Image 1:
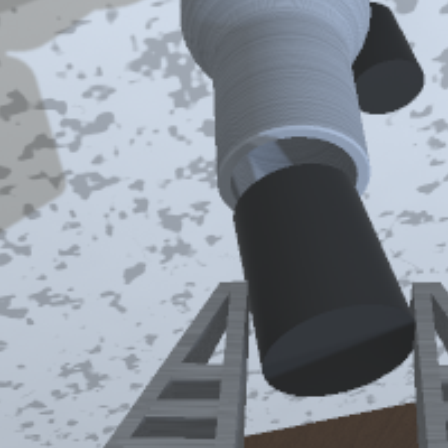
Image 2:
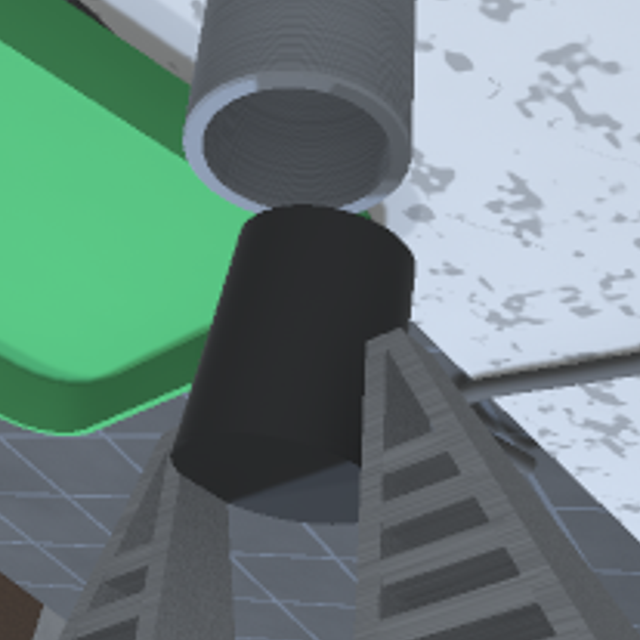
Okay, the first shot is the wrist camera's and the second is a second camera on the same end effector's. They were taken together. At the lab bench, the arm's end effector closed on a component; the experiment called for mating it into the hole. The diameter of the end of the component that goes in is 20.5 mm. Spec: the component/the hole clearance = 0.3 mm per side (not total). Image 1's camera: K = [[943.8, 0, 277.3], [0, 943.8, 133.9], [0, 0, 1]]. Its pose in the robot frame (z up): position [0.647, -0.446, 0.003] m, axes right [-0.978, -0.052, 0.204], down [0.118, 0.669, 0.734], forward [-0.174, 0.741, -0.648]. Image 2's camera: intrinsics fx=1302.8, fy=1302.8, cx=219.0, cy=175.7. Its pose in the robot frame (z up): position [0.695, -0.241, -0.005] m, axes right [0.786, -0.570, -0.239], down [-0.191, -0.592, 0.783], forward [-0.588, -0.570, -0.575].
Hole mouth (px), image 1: [294, 181]
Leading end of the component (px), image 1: [295, 207]
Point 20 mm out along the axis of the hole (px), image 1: [305, 281]
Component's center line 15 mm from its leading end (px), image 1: [320, 287]
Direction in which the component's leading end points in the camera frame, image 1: [-0.22, -0.70, 0.68]
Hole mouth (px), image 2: [296, 153]
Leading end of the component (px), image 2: [326, 254]
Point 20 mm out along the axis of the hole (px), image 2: [281, 303]
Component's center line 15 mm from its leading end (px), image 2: [300, 379]
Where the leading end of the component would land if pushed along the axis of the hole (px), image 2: [332, 180]
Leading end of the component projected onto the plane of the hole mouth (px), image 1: [289, 157]

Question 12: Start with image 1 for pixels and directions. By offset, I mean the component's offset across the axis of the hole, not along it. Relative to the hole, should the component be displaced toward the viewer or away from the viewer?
Away from the viewer

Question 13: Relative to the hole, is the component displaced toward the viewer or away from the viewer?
Toward the viewer

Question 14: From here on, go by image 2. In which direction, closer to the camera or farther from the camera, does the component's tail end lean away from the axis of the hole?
Farther

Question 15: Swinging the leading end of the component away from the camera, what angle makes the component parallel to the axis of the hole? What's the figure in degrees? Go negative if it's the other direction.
6
